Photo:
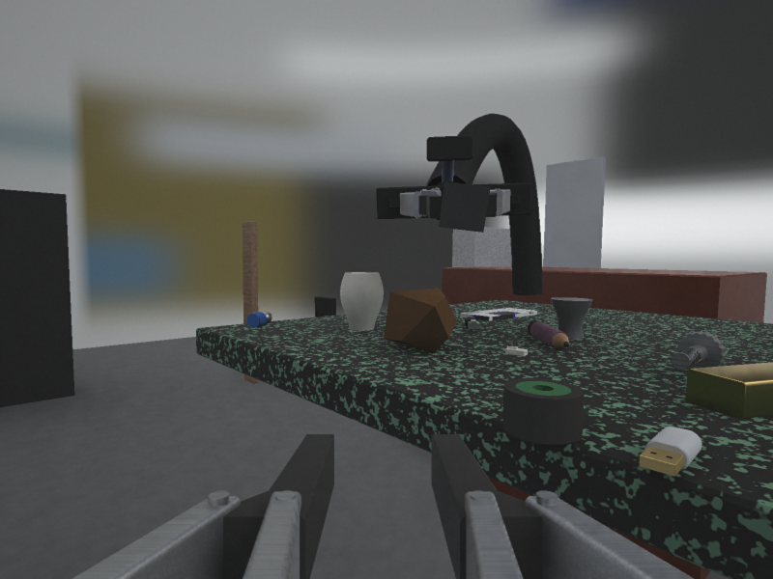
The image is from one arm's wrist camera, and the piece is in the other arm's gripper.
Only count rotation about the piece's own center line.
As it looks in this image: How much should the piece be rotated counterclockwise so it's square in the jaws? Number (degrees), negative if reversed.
8.0

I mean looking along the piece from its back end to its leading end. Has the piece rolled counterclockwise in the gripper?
Yes
